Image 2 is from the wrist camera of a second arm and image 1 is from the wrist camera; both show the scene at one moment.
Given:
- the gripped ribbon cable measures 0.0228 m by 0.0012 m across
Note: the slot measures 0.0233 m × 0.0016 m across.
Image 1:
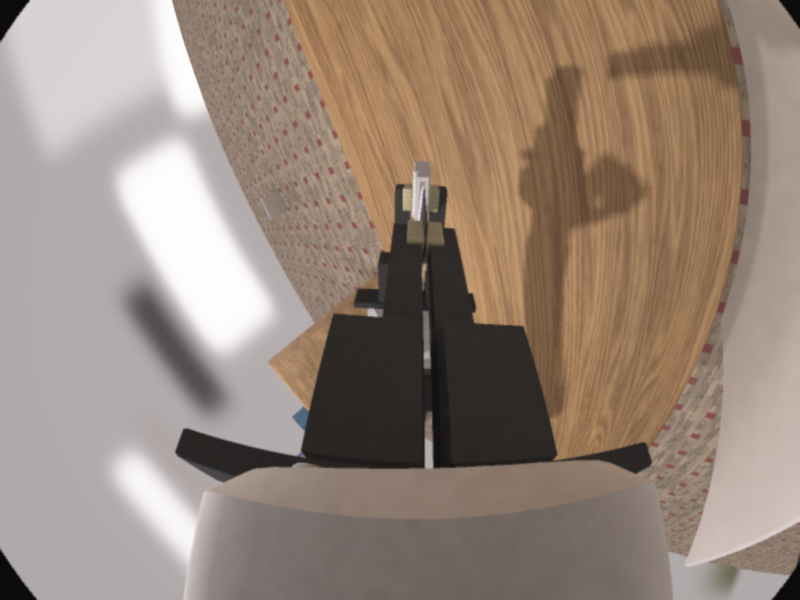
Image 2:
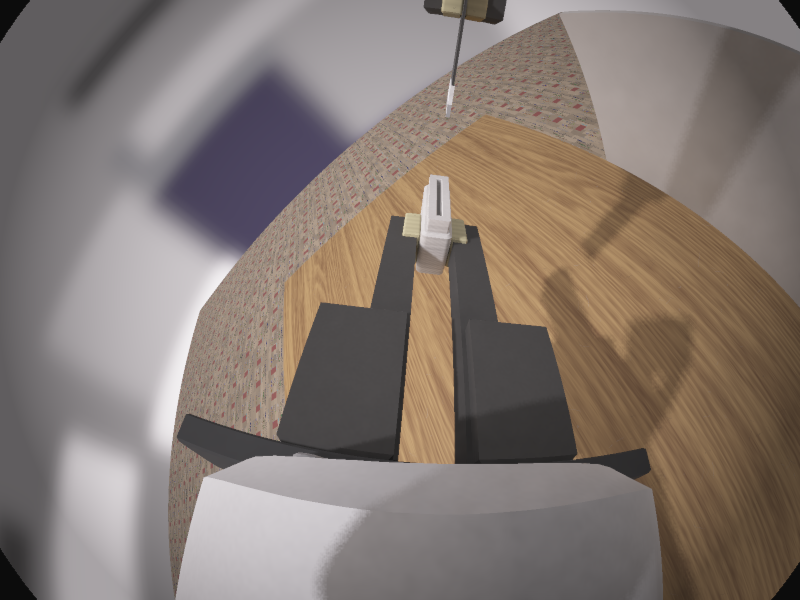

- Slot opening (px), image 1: (421, 199)
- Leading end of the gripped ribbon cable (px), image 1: (421, 203)
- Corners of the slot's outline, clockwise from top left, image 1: (420, 181), (423, 181), (421, 217), (419, 217)
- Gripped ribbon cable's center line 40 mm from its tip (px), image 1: (423, 248)
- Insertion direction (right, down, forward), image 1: [0.04, -0.71, 0.70]
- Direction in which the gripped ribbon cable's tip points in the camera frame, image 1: [0.03, -0.67, 0.74]
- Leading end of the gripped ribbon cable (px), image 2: (447, 109)
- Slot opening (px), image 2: (439, 195)
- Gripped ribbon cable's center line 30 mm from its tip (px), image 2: (461, 23)
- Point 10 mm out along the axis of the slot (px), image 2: (443, 170)
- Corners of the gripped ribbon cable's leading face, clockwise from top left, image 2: (446, 103), (449, 103), (449, 117), (445, 116)
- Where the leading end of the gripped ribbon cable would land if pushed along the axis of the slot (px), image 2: (436, 178)
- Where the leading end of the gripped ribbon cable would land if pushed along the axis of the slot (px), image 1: (420, 181)
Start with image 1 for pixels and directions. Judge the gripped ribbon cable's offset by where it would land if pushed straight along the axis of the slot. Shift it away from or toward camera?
Away
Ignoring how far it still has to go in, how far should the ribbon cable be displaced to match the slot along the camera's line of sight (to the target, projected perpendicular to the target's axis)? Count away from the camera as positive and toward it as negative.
+12 mm
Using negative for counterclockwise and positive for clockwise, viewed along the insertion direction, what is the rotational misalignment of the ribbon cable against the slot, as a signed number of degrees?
+3°
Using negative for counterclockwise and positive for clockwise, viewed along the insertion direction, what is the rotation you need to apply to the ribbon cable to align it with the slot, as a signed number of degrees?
-3°
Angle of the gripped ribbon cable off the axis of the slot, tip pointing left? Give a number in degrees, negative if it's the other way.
1
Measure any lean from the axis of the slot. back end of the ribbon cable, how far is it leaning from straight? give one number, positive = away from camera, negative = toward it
-3°
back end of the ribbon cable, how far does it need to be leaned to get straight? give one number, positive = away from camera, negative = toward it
+3°
